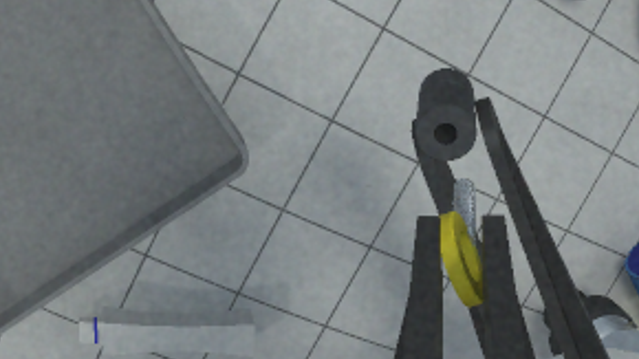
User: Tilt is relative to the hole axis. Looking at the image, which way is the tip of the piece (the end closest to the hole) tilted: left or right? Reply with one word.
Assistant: right
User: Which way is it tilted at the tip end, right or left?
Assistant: right
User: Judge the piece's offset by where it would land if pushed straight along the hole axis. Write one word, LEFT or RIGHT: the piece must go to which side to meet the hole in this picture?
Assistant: LEFT
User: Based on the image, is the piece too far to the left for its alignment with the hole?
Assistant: No
